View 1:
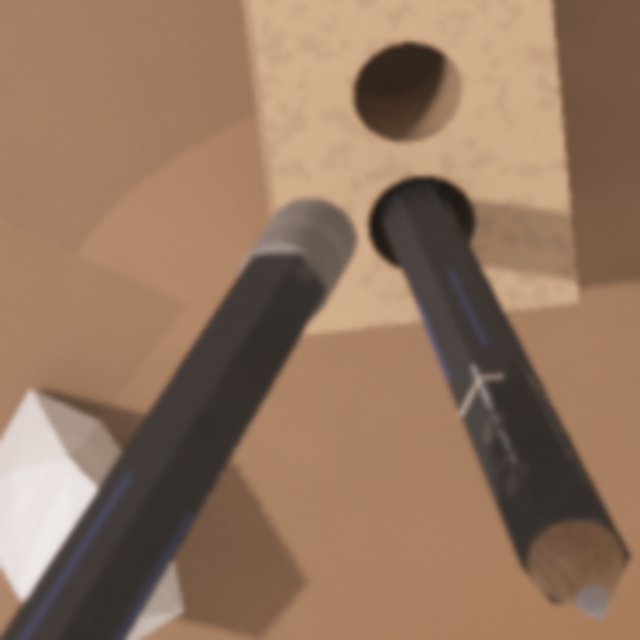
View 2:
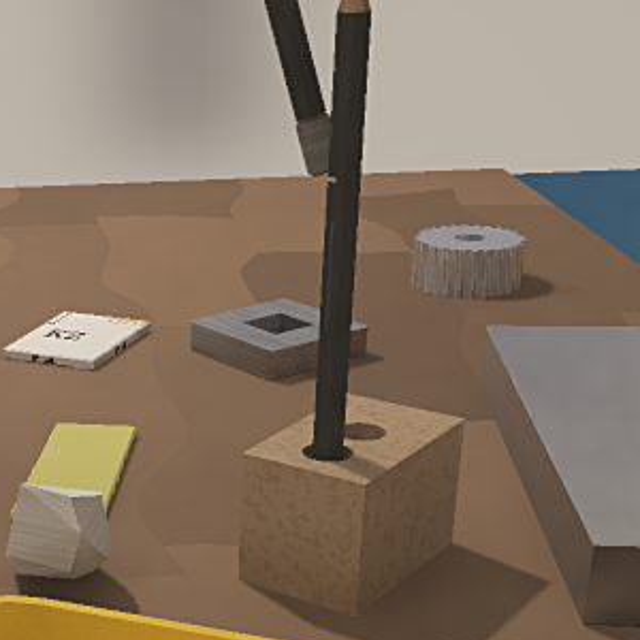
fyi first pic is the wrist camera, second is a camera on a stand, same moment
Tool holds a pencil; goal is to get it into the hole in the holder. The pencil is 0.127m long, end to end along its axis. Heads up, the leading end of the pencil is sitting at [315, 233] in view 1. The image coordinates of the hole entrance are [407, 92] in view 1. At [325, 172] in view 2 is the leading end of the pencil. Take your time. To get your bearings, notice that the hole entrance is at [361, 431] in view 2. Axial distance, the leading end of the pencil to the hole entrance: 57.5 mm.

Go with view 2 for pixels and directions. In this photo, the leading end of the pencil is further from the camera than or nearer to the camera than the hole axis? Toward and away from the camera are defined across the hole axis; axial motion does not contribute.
Further

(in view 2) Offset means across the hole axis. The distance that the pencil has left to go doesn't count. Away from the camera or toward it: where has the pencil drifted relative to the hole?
Away from it

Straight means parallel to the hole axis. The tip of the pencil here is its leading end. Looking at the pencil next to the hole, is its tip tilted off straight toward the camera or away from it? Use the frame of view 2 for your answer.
Its tip is tilted off toward the camera.

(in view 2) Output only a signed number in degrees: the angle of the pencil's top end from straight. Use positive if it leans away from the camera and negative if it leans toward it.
4.2

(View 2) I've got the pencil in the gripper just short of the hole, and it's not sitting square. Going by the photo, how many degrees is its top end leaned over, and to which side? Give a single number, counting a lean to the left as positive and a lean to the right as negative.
17.4°

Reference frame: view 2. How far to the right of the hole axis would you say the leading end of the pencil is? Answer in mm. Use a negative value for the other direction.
-11

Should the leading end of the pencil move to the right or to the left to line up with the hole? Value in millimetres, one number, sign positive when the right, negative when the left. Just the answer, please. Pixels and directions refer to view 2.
11
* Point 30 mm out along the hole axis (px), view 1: [442, 157]
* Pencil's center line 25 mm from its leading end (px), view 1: [243, 349]
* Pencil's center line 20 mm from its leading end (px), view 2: [302, 82]
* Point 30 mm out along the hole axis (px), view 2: [369, 305]
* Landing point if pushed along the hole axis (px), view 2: [312, 417]
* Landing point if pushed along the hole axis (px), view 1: [274, 94]

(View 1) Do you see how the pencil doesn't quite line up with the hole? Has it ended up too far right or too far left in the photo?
It's ended up too far left.

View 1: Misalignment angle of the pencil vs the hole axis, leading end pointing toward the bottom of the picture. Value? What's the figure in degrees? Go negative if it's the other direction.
-8.0

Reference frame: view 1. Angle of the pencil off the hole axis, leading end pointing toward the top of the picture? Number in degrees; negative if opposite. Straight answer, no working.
8.0
